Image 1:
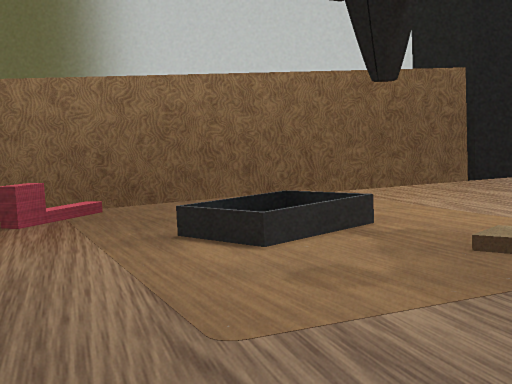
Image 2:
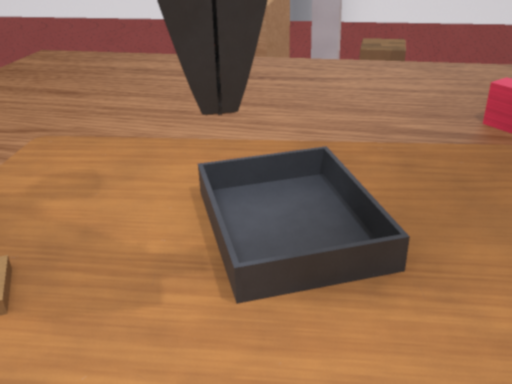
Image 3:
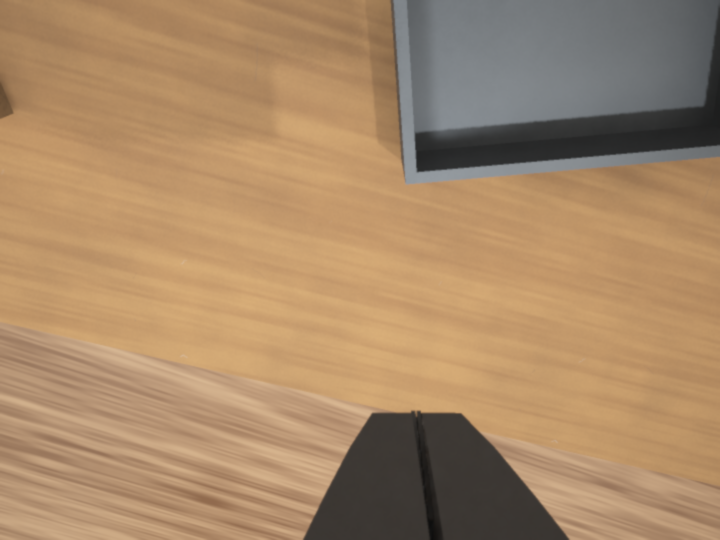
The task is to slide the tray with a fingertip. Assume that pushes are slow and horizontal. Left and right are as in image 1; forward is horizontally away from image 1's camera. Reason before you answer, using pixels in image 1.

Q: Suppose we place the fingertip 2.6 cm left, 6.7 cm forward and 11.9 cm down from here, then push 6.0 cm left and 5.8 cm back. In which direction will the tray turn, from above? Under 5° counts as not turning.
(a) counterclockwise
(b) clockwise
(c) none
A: Center of mass: (277, 220)
Path: (353, 195) to (302, 203)
The line of the push goes through the center of mass.
That leaves almost no lever to turn it.
Answer: c
